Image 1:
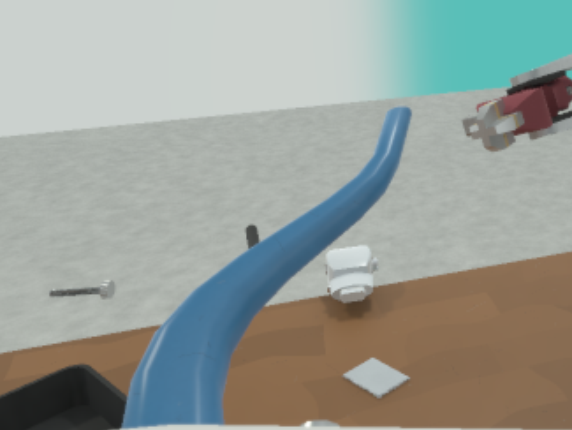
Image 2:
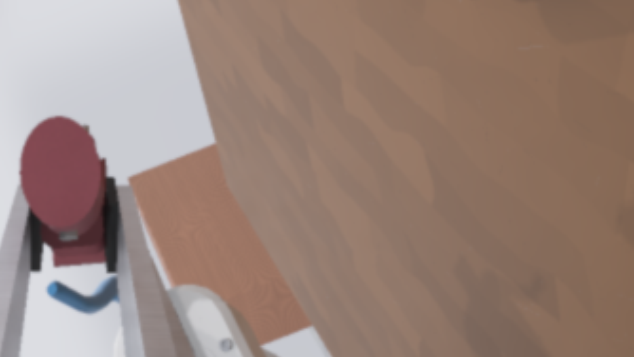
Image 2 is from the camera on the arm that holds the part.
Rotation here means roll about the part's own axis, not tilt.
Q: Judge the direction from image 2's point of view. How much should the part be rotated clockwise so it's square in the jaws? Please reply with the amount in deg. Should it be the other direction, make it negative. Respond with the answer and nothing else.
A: 5
